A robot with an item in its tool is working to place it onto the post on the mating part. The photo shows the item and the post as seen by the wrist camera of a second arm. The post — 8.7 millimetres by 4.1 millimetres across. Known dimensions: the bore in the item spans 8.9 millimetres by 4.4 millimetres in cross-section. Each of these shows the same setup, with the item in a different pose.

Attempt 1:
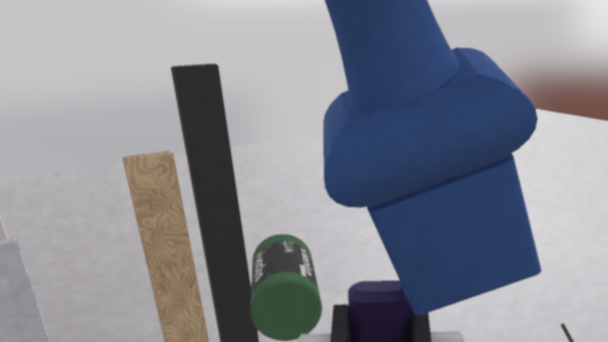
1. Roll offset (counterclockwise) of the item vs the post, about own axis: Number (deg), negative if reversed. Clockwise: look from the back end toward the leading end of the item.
5
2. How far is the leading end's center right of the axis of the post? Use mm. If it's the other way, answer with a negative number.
11.2
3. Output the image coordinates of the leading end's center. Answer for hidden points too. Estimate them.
[468, 268]
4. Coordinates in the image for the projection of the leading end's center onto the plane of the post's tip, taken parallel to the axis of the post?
[465, 289]
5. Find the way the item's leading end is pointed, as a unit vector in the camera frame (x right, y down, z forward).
[0.33, 0.76, 0.57]

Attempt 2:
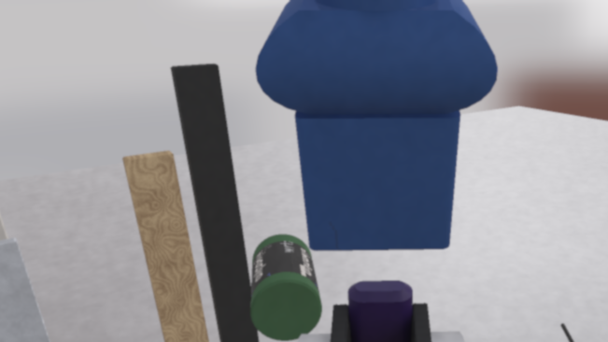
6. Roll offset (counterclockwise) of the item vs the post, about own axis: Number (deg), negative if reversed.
0
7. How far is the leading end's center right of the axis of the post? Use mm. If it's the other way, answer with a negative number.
0.0
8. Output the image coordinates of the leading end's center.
[379, 223]
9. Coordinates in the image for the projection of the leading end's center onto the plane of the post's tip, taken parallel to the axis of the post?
[380, 285]
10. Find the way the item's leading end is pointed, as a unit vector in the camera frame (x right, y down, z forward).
[-0.01, 0.80, 0.60]

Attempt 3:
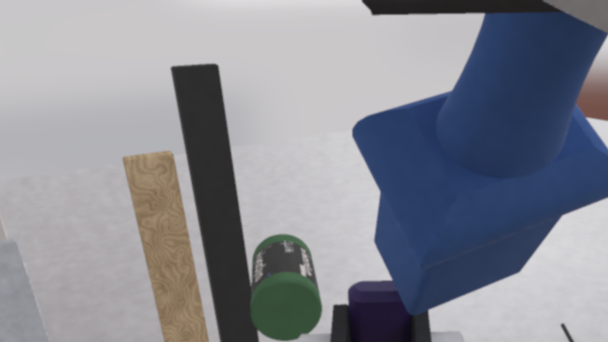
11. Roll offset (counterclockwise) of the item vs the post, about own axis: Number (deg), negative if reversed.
24
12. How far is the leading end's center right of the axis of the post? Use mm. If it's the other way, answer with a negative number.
8.5
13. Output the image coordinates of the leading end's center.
[447, 255]
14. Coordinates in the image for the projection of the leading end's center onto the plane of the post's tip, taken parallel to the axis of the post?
[445, 285]
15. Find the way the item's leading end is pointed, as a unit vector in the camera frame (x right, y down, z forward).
[-0.10, 0.44, 0.89]

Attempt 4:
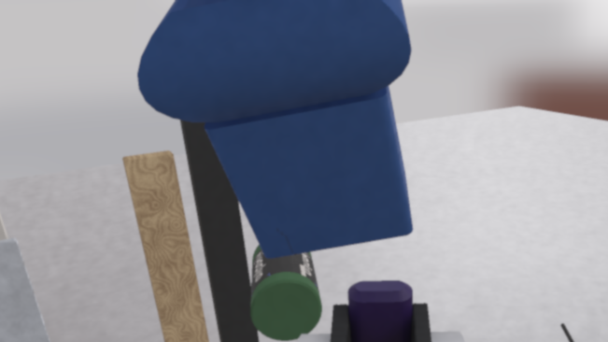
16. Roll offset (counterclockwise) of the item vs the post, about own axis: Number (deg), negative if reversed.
2
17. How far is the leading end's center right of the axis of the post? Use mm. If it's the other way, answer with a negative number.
-4.6
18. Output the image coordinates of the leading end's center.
[339, 214]
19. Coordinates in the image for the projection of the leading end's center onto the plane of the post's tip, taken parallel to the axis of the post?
[345, 303]
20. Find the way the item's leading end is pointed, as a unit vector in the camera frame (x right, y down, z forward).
[0.16, 0.71, 0.68]

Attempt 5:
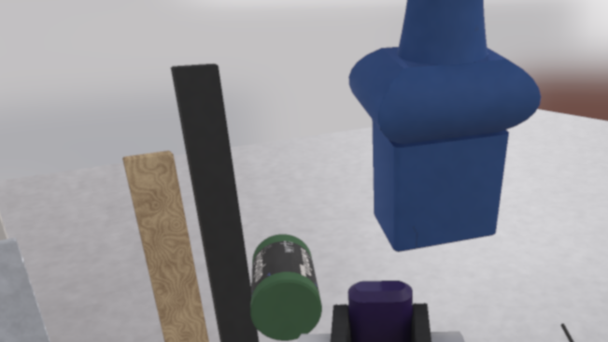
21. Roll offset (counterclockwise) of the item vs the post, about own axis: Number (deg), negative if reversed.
16
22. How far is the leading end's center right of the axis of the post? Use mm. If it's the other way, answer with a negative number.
7.2
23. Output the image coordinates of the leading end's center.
[433, 224]
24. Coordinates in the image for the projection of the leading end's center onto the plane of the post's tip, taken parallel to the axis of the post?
[433, 227]
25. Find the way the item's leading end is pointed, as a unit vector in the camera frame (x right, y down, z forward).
[-0.01, 0.82, 0.57]

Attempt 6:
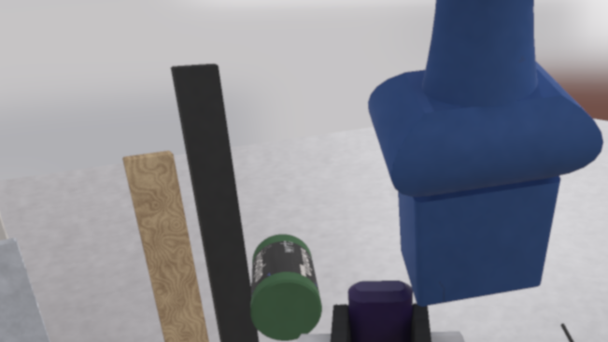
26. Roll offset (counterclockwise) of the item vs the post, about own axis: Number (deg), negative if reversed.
9
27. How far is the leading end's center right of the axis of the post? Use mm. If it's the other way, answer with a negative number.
11.3
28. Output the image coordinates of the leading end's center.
[467, 267]
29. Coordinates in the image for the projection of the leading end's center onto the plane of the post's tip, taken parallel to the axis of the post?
[466, 281]
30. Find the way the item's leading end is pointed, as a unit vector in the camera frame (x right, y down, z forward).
[0.04, 0.75, 0.66]
